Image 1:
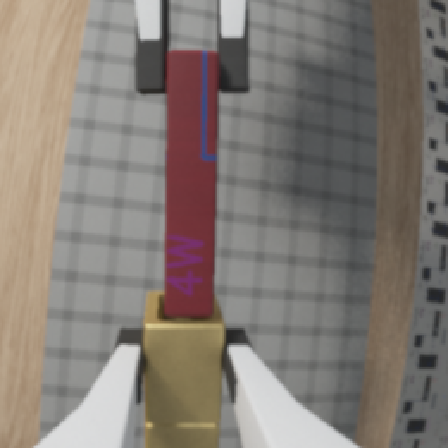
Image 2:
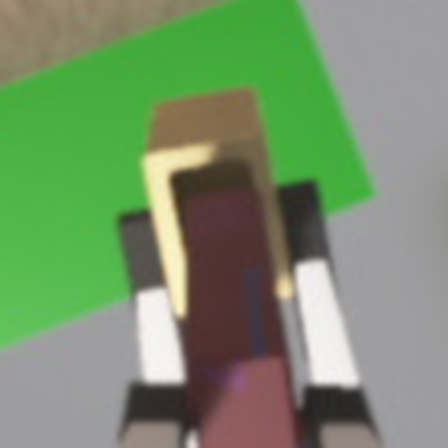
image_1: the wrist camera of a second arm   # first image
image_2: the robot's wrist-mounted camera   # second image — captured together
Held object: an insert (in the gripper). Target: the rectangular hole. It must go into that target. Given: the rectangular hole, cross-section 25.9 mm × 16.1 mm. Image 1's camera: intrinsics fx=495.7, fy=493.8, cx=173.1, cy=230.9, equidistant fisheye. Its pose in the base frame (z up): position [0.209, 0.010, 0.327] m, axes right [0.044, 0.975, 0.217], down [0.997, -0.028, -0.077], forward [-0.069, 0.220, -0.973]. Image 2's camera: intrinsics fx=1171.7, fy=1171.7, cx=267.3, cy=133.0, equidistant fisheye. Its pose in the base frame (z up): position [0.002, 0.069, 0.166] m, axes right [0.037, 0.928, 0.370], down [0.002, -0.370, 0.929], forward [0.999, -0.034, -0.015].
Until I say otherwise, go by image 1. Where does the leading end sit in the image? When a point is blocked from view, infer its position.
(188, 305)
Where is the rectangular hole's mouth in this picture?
(183, 306)
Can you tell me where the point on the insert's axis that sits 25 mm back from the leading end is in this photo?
(190, 224)
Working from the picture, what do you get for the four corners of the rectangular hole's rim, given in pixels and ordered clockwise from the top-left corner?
(157, 294), (205, 294), (212, 321), (156, 321)
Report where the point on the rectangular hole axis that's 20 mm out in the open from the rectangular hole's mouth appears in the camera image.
(184, 244)
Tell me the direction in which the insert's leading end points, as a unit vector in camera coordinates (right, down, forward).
[-0.01, 0.98, 0.18]
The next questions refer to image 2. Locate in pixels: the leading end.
(231, 249)
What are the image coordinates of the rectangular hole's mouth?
(219, 227)
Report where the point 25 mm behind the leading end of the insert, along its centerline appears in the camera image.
(235, 298)
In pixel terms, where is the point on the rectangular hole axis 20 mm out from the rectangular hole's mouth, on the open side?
(221, 263)
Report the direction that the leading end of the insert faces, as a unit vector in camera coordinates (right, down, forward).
[-0.06, -0.23, 0.97]
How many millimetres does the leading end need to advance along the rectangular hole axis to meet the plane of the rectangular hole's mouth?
1.9 mm
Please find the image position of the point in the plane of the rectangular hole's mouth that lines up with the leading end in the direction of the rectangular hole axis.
(231, 246)
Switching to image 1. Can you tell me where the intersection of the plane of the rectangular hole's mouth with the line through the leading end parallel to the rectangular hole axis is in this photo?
(188, 311)
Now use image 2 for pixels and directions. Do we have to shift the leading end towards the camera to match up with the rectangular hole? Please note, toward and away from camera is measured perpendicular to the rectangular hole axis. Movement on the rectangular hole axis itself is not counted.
yes
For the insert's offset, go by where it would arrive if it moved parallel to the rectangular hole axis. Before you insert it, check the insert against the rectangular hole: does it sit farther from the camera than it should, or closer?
Farther
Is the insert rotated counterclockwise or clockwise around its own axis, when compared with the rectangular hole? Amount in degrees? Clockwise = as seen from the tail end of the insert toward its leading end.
2° clockwise
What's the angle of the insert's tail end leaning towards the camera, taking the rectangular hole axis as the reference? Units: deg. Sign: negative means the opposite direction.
0
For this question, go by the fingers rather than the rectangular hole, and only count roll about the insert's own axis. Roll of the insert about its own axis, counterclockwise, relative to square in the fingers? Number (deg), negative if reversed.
10
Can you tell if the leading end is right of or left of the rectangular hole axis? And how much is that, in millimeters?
2.0 mm right
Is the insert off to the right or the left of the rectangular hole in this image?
The right
